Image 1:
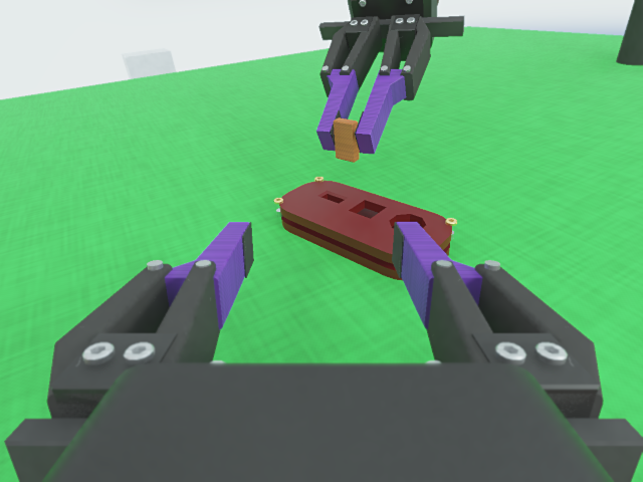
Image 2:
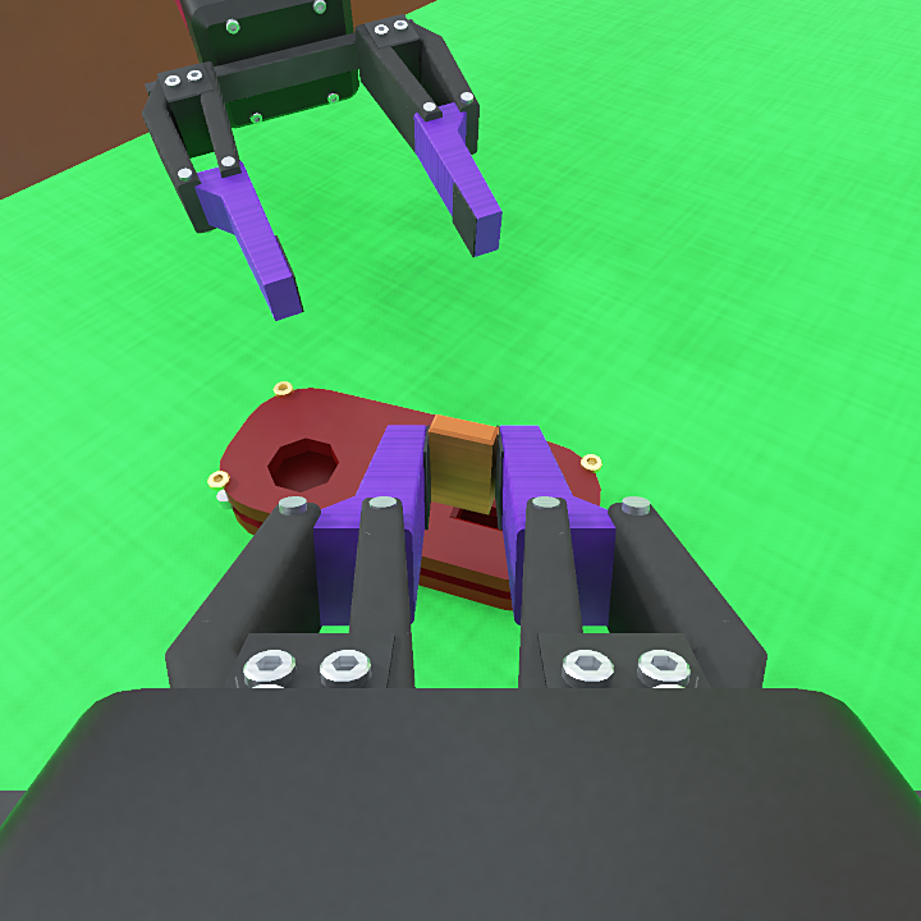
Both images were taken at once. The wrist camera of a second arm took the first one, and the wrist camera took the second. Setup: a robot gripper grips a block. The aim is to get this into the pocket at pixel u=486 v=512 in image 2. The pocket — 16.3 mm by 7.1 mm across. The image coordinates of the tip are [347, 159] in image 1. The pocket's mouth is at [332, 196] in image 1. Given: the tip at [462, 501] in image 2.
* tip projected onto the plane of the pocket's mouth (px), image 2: [463, 550]
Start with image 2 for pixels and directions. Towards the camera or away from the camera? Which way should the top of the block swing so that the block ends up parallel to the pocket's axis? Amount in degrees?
towards, 2°
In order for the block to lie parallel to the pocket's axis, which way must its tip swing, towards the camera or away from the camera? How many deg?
away, 2°
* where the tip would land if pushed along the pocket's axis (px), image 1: [348, 189]
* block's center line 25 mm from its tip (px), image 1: [345, 122]
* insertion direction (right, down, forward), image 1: [0.07, 0.83, 0.56]
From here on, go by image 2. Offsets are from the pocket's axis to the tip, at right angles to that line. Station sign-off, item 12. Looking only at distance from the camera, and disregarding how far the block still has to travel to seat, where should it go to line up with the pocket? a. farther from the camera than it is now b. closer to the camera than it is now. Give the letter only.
a
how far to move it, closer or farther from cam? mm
farther, 13.1 mm
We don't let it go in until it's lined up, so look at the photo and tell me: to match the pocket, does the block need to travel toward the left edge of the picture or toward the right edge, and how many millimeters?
Toward the right edge, 6.4 mm
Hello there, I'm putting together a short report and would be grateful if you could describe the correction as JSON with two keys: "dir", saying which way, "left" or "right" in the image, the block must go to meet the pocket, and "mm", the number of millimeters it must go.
{"dir": "right", "mm": 6.4}
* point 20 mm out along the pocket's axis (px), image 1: [331, 169]
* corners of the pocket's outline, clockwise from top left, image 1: [320, 195], [327, 191], [345, 197], [338, 202]
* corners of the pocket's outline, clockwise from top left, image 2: [463, 496], [516, 510], [510, 529], [455, 514]
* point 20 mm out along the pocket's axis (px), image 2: [487, 467]
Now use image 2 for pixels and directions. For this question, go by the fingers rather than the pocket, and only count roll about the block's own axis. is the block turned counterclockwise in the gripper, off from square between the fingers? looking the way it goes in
no
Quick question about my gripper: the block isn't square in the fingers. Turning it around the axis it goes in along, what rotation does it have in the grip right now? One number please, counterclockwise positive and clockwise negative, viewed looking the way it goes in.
-17°
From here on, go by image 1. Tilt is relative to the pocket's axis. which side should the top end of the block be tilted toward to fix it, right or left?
right
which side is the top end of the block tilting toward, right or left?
left
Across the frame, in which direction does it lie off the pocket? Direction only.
right
